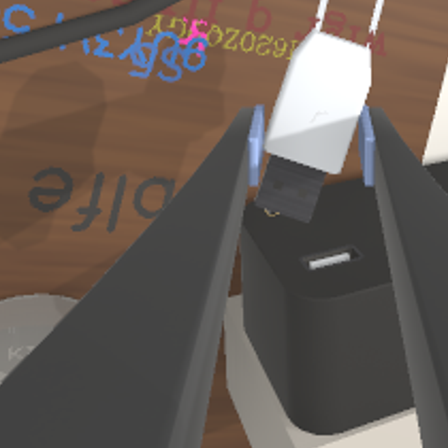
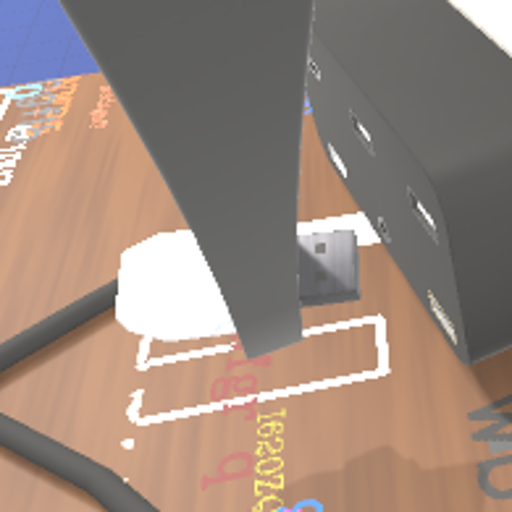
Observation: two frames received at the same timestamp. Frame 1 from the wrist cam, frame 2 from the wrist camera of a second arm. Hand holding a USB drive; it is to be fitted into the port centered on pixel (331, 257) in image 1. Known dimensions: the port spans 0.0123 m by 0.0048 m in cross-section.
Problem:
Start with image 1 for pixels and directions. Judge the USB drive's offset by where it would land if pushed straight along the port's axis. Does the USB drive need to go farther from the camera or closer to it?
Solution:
Farther from the camera, by 9.8 mm.
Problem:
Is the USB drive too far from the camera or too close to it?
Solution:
Too close to the camera, by 9.8 mm.
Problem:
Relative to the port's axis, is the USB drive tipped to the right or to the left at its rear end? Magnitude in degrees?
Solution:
20 degrees right
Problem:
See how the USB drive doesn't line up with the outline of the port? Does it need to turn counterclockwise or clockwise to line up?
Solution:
counterclockwise
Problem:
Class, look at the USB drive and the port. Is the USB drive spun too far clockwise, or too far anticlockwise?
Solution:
clockwise
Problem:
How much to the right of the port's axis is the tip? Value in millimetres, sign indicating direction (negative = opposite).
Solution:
-10.6
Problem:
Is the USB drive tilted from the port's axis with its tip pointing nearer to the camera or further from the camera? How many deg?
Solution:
7 degrees nearer
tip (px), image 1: (281, 211)
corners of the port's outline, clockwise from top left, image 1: (302, 258), (351, 246), (360, 256), (310, 269)
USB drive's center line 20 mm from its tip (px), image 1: (312, 121)
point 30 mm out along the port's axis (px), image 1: (329, 132)
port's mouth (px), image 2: (422, 214)
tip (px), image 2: (357, 263)
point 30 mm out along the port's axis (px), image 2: (267, 271)
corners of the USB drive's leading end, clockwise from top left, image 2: (354, 227), (358, 239), (361, 301), (356, 289)
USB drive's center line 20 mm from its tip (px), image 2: (237, 278)
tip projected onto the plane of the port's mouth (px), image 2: (446, 230)
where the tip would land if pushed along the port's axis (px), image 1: (283, 284)
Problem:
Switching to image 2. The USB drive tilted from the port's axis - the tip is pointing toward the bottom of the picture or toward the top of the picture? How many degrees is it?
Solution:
14 degrees down
